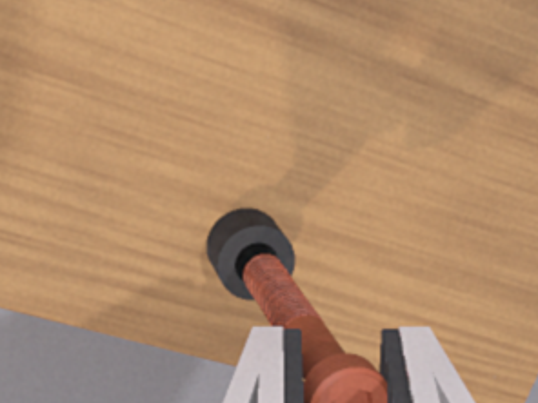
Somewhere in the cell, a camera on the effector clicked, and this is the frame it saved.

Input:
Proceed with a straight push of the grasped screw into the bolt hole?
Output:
Yes. It's lined up and straight, so slide it straight in.

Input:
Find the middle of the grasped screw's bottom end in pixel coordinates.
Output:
(263, 273)

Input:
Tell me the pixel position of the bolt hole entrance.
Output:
(256, 263)

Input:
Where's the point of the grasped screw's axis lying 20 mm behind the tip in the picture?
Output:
(301, 330)

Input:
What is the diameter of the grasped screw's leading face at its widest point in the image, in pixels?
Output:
41

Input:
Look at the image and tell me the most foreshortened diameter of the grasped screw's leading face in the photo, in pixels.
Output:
37

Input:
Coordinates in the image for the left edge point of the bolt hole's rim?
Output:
(234, 265)

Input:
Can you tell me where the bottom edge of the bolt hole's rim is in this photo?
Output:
(256, 284)

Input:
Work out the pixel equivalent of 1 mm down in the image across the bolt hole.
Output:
6.5

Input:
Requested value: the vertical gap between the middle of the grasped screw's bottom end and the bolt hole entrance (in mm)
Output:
4

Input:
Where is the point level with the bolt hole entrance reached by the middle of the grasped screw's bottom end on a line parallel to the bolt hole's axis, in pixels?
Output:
(257, 263)

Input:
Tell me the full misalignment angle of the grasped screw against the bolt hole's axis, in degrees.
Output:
0
